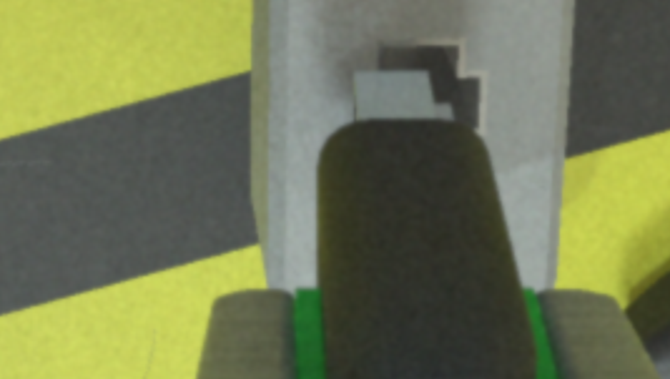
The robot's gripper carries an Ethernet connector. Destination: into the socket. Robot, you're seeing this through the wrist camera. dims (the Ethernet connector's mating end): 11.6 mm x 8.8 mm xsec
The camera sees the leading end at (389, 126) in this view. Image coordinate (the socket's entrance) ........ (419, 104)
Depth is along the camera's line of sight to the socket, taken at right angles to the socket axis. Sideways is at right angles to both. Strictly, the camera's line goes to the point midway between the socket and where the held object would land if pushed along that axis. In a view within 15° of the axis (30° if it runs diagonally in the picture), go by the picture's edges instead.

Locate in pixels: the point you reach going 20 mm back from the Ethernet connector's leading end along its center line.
(406, 246)
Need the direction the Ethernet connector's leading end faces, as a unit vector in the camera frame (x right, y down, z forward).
[0.00, -0.33, 0.94]
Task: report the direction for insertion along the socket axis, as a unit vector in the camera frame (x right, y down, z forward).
[-0.09, -0.28, 0.95]
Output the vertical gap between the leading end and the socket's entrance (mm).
2
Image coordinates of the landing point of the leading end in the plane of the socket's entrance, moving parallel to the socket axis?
(385, 115)
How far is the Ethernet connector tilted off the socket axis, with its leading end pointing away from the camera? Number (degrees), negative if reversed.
-1
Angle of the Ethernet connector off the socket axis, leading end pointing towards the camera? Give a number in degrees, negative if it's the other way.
1
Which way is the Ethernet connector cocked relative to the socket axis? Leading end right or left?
right
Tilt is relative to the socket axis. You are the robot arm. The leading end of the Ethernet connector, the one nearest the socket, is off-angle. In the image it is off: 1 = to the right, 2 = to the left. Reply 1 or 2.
1
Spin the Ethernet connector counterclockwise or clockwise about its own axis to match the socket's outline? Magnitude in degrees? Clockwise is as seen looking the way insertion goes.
1° clockwise
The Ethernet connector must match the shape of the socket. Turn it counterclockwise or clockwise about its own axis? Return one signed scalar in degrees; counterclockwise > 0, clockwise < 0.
-1
